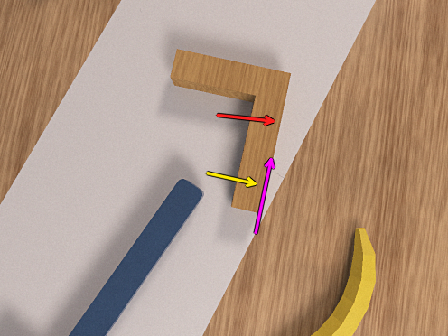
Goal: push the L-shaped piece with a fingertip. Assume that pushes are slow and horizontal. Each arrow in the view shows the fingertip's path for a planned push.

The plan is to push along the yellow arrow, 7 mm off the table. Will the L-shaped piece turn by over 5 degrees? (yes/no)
yes
